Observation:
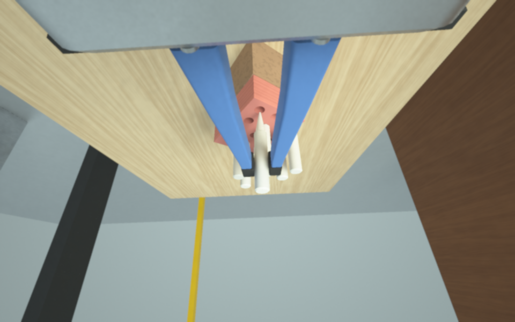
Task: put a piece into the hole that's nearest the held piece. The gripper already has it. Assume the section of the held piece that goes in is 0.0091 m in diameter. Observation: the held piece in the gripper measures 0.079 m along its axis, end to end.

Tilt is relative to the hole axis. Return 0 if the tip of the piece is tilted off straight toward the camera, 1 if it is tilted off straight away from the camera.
1
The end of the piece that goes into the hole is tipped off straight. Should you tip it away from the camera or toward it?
toward
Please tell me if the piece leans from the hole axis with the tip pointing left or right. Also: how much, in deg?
1° right
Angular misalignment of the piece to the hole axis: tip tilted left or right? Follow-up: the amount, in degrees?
1° right
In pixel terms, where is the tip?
(259, 112)
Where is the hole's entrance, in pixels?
(259, 109)
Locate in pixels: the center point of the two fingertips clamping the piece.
(261, 167)
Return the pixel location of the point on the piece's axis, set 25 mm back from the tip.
(260, 134)
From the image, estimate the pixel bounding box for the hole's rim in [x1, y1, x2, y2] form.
[254, 106, 265, 113]
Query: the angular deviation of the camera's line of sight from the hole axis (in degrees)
50
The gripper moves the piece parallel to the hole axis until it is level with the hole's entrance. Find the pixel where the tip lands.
(259, 111)
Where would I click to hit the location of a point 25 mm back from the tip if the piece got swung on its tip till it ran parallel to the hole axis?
(260, 135)
